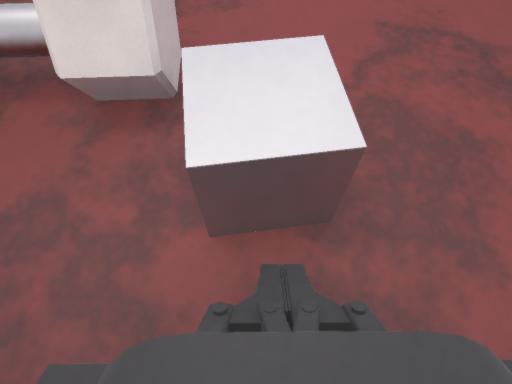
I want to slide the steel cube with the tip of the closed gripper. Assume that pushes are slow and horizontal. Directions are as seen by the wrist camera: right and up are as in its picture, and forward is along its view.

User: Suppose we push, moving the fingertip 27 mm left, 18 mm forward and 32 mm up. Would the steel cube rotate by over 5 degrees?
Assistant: Yes.
